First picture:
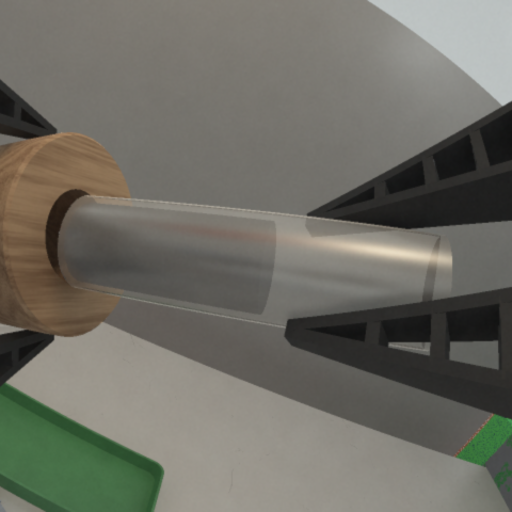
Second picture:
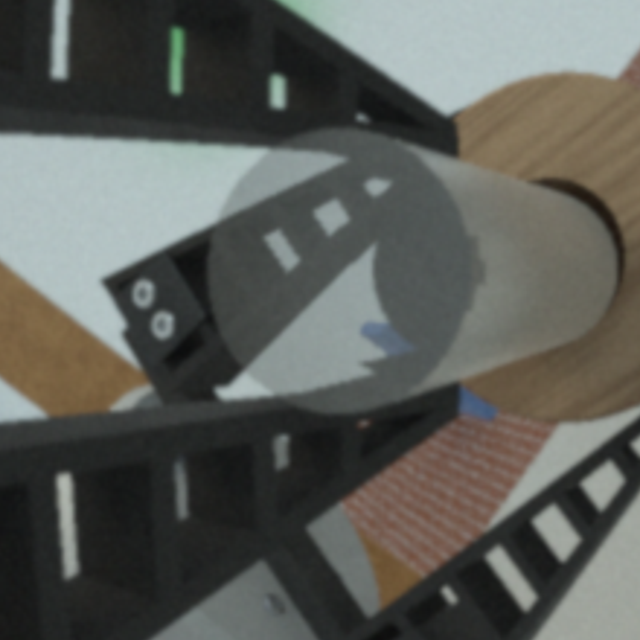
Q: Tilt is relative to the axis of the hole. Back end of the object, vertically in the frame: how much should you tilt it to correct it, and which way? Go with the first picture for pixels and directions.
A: 6°, up
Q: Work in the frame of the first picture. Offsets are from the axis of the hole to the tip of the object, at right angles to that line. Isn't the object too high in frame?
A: No
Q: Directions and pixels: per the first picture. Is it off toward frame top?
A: No
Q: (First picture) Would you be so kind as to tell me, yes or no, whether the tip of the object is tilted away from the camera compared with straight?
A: No
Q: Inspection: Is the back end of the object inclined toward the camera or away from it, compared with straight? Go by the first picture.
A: The back end is inclined 6° away from the camera.
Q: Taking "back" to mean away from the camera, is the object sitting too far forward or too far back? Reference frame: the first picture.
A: too far forward
